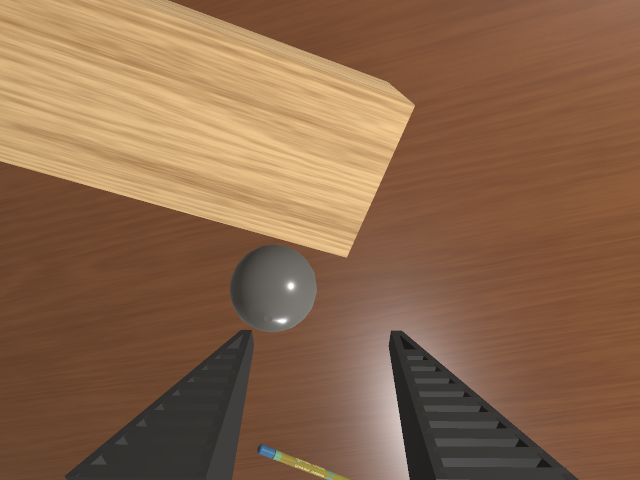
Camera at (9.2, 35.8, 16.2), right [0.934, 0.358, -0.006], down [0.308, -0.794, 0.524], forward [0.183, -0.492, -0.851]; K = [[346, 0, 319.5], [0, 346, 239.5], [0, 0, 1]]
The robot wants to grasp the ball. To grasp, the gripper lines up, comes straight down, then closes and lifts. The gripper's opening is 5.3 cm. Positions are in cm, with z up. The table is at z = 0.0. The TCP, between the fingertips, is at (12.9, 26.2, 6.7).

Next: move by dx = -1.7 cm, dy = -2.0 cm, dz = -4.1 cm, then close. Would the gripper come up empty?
No.

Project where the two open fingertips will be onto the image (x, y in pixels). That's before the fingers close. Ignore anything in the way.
(223, 293) and (327, 293)

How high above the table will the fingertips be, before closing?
2.7 cm

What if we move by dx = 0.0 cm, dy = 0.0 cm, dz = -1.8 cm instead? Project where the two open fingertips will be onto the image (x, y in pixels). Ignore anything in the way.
(260, 306) and (382, 306)

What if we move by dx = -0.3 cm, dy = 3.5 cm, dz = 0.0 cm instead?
(270, 266) and (428, 267)

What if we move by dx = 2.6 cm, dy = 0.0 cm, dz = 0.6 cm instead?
(316, 366) and (453, 367)

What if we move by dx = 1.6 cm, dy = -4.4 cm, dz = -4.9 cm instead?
(274, 330) and (365, 330)
